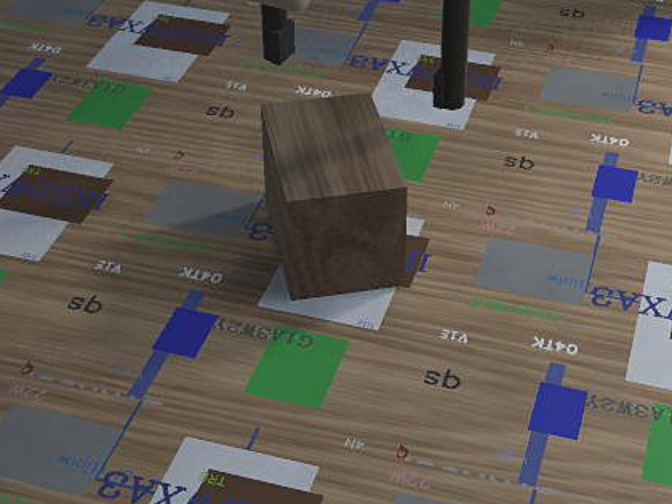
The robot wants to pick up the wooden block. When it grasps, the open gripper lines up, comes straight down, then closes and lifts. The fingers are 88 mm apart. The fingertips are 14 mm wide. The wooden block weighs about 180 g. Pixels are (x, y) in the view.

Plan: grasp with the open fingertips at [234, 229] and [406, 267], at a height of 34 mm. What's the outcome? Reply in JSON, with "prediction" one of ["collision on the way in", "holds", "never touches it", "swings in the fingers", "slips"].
{"prediction": "slips"}
